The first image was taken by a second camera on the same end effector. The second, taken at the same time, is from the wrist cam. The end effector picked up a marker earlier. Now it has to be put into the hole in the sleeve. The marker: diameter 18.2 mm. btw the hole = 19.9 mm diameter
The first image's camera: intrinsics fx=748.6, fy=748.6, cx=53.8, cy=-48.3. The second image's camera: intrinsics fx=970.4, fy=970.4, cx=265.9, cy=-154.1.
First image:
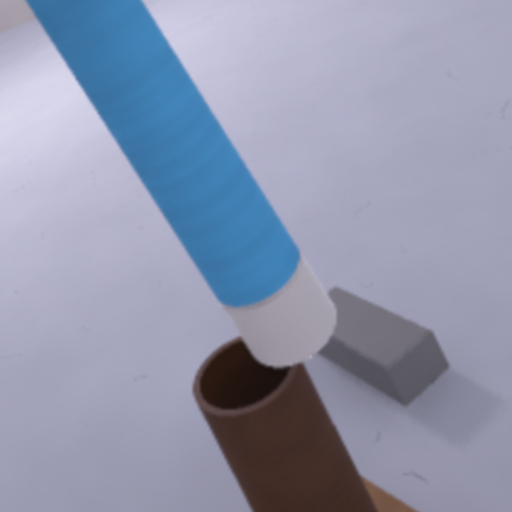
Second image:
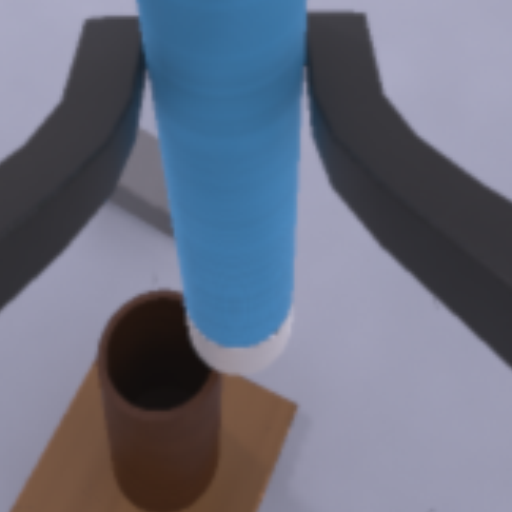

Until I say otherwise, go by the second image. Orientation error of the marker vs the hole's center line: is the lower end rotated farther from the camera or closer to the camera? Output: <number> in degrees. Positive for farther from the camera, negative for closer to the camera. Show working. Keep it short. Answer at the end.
Lower end at (240, 321)
50 mm back along its center line: (233, 194)
If it were straight, that would be at (250, 165)
The difference has a component of 28.5 px closer to the camera
At about 6.29 px/mm, that's 28.5 / 6.29 = 4.5 mm
Its back end leans asin(4.5 / 50) = 5° that way, so its lower end points farther from the camera
Answer: 5
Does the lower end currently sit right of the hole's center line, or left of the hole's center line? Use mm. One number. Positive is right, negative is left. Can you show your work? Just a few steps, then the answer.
Lower end at (240, 321), hole at (160, 352)
Gap along the axis ≈ 7.4 mm
Pushed straight in, it lands at (239, 339)
Its miss has a component of 78.6 px right
Scale that way ≈ 5.5 px/mm
Offset = 78.6 / 5.5 = 14.3 mm
Answer: 14.3
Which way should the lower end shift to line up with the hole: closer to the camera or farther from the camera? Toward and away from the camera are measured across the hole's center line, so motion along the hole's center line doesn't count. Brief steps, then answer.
The second image: lower end at (240, 321), hole at (160, 352)
The first image: lower end at (294, 332), hole at (244, 371)
Let g be the gap along the axis, d the offset away from the second image's camera, and s the offset to the right in the second image
s ≈ 14.3 mm
In the second image it looks 3.3 mm out along the axis: 0.39 g + 0.92 d - 0.09 s = 3.3
In the first image it looks 1.8 mm out along the axis: 0.83 g + 0.42 d - 0.36 s = 1.8
Solving: g = 7.4 mm, d = 1.8 mm
Answer: closer
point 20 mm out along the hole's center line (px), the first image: (200, 284)
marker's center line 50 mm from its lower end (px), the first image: (158, 116)
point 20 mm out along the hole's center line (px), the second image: (157, 300)
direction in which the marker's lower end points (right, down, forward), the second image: [0.00, 0.71, 0.71]
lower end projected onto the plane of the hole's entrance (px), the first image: (311, 365)
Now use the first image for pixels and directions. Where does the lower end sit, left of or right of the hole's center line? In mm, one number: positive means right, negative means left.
12.4
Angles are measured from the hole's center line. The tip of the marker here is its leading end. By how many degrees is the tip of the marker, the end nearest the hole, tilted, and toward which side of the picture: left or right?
6° to the right
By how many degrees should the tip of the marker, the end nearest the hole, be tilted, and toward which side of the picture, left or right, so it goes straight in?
6° to the left
